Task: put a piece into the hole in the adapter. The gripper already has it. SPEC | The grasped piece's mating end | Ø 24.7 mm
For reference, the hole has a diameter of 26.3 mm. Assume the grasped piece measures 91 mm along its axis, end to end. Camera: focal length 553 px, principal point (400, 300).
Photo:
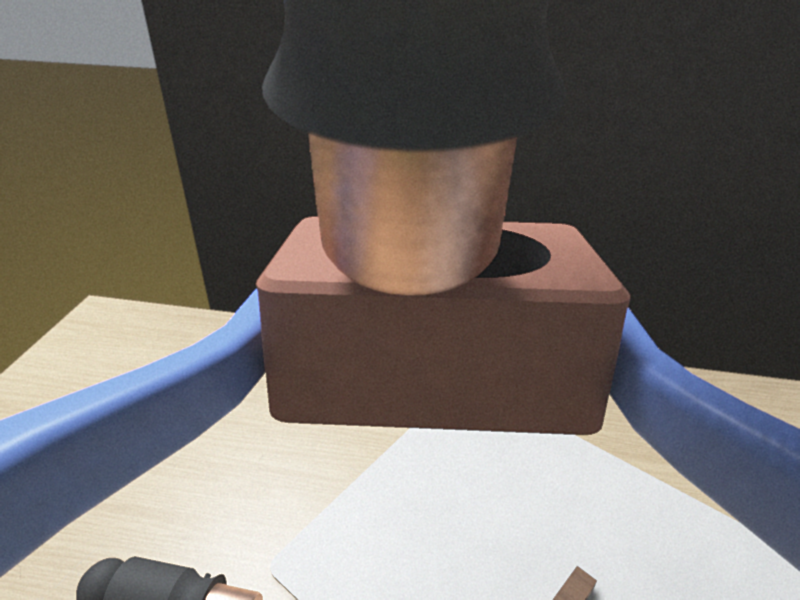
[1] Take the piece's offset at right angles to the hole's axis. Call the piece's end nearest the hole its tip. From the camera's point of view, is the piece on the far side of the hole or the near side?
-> The near side
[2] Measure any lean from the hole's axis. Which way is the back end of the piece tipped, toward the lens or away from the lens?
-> Toward the lens
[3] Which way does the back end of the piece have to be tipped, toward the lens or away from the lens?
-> Away from the lens
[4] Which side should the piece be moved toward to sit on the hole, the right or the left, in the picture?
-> right
